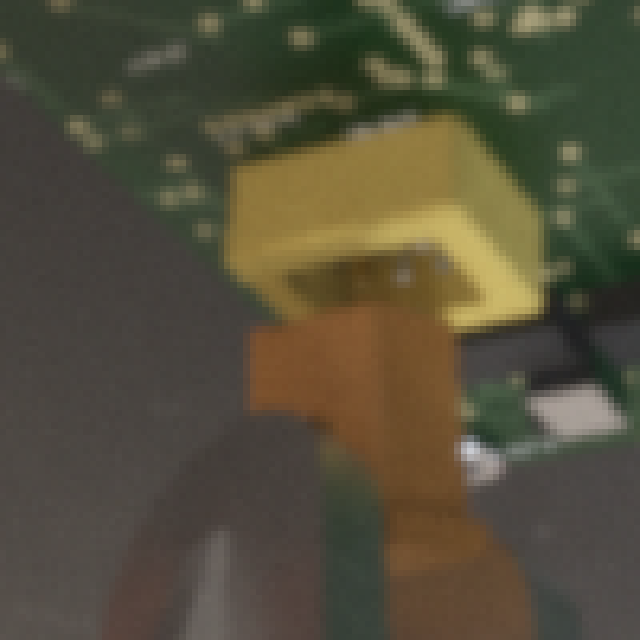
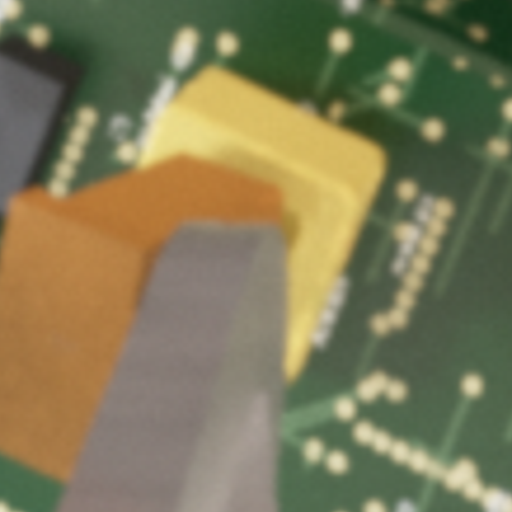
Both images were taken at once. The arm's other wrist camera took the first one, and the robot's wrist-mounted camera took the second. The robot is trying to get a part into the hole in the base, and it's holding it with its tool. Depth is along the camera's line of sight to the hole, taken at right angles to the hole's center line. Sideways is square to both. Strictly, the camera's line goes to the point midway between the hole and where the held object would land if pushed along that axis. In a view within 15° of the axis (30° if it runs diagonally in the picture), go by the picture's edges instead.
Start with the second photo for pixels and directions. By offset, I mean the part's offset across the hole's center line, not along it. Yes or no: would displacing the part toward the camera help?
No
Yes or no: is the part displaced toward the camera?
Yes
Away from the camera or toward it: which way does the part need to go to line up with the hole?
away
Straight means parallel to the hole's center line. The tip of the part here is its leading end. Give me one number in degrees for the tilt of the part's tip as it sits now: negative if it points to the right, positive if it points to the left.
-15°
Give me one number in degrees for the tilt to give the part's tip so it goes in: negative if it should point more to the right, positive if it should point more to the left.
+15°
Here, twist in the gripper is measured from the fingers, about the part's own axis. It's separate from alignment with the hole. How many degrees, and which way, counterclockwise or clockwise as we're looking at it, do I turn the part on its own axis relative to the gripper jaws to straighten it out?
9 degrees counterclockwise
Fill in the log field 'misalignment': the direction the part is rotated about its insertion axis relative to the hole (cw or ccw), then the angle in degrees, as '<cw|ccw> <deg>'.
ccw 13
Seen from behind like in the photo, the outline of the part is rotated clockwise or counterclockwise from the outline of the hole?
counterclockwise
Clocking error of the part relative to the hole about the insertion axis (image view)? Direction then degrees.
CCW 13 deg
